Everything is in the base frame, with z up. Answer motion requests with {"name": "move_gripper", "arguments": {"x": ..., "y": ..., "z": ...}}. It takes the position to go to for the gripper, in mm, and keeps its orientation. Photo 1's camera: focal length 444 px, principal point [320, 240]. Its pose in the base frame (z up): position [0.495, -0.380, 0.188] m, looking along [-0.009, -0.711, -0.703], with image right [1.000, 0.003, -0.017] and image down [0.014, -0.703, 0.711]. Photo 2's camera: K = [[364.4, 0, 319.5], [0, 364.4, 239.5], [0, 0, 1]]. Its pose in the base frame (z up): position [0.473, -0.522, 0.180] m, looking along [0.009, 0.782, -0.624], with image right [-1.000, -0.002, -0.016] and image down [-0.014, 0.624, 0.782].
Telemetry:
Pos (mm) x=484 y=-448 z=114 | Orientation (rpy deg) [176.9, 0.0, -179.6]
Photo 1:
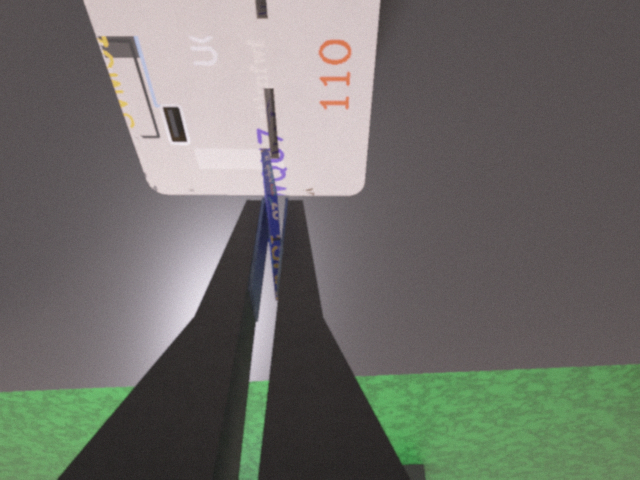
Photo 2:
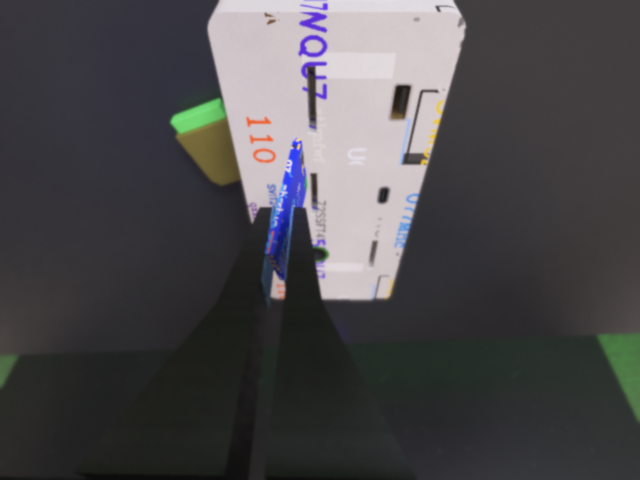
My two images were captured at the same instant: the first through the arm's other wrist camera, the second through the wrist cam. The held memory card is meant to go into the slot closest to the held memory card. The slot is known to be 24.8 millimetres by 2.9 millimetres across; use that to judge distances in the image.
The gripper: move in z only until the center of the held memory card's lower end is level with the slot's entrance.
{"name": "move_gripper", "arguments": {"x": 484, "y": -448, "z": 81}}
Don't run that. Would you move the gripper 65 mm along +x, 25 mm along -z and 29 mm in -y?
{"name": "move_gripper", "arguments": {"x": 549, "y": -477, "z": 89}}
